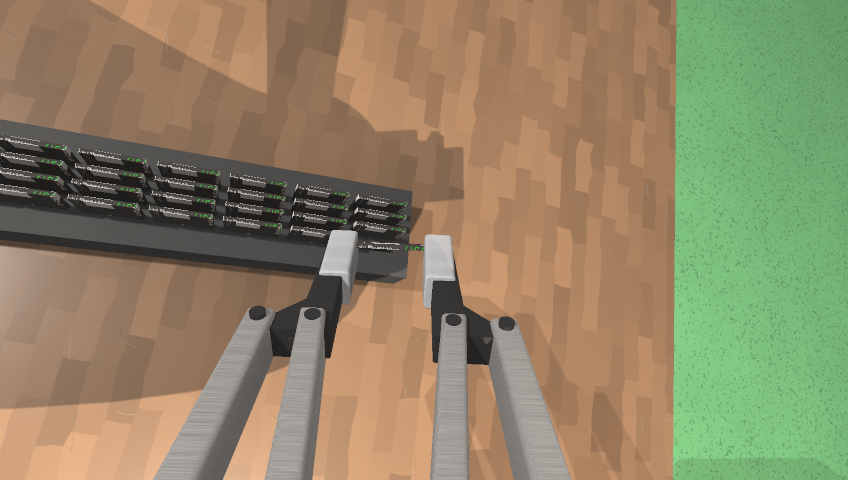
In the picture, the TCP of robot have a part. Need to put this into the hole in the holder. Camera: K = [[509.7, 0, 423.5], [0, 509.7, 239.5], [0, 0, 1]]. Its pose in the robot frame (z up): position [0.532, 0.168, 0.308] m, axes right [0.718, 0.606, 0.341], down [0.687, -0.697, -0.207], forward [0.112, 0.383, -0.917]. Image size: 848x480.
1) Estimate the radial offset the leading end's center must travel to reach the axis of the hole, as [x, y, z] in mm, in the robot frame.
[-4.0, 7.0, 0.0]
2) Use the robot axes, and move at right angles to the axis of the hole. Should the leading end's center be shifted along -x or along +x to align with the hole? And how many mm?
4 mm -x
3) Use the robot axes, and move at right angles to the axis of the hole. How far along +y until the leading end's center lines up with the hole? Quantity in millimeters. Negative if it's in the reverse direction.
7
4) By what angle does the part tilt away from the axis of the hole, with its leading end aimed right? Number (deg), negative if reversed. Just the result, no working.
17
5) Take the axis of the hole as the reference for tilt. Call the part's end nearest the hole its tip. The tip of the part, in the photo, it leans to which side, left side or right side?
right
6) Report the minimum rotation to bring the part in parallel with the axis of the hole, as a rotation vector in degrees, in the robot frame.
[-21, 5, 0]
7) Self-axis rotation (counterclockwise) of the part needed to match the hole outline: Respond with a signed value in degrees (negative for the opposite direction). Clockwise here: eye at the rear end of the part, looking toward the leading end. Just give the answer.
-3
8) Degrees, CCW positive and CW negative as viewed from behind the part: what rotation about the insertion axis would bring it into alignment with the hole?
-3°
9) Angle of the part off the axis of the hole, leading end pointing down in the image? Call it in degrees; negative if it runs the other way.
-13
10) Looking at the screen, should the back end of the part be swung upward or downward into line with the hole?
upward
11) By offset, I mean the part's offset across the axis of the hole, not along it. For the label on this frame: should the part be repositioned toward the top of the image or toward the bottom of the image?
Top
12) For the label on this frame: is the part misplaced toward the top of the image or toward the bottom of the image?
Bottom
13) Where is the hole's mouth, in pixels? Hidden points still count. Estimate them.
(370, 247)
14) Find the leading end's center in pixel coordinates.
(392, 245)
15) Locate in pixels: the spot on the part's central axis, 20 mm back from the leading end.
(391, 246)
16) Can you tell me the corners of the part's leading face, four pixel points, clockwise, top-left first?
(364, 241), (421, 244), (421, 249), (363, 246)
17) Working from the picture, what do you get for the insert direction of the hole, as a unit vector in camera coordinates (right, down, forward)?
[-0.34, 0.21, 0.92]
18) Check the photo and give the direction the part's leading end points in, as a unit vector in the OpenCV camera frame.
[-0.04, 0.00, 1.00]
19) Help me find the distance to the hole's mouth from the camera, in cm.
25.7 cm
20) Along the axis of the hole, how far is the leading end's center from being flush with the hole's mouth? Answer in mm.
45 mm
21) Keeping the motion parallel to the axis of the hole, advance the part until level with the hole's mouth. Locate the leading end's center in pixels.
(366, 263)
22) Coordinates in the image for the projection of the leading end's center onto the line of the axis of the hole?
(396, 227)
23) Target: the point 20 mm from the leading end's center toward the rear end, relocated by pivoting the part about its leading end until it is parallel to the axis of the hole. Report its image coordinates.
(407, 234)
